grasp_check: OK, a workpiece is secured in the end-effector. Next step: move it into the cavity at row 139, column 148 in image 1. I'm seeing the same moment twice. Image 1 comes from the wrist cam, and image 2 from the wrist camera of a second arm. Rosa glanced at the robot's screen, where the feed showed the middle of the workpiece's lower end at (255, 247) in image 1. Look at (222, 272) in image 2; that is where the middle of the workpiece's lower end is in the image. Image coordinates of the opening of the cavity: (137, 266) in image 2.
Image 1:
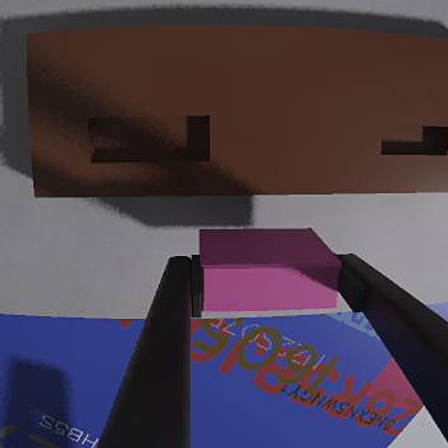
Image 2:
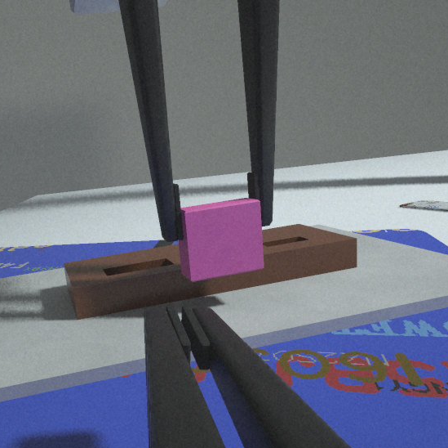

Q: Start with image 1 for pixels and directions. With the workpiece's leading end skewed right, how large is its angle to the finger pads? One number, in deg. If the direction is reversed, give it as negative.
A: 0
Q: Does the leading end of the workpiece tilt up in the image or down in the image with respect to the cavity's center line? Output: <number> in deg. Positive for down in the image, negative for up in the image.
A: 1
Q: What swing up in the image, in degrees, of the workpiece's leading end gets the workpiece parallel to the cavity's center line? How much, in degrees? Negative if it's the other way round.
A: 1
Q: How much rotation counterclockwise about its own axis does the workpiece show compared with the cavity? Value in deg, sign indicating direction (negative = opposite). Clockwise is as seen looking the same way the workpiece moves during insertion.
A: -1
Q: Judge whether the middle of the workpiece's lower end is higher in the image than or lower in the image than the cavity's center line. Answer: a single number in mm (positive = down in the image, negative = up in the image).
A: 32.0
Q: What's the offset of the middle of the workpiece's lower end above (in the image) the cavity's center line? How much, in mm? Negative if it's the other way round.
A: -32.0
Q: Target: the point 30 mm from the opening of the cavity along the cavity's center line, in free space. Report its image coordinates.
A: (136, 154)
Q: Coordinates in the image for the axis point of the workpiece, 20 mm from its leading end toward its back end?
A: (265, 272)
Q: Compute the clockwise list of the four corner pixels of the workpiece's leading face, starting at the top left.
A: (201, 230), (308, 229), (305, 263), (201, 264)
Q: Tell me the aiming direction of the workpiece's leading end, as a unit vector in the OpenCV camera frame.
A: [0.00, -0.20, 0.98]
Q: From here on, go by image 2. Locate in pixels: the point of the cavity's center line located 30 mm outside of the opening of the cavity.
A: (131, 208)
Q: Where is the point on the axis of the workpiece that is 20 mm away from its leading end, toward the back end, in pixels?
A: (218, 228)
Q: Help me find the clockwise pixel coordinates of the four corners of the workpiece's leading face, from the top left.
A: (183, 275), (250, 263), (261, 269), (192, 281)
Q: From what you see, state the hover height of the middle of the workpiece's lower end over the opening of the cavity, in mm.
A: 0.3
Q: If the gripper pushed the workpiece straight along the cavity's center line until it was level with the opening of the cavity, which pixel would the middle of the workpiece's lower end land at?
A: (222, 273)
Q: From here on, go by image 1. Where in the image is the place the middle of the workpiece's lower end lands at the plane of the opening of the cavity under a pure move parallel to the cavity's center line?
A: (254, 247)
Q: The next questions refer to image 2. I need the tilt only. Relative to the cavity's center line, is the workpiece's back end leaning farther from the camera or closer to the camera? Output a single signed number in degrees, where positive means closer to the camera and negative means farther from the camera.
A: -1
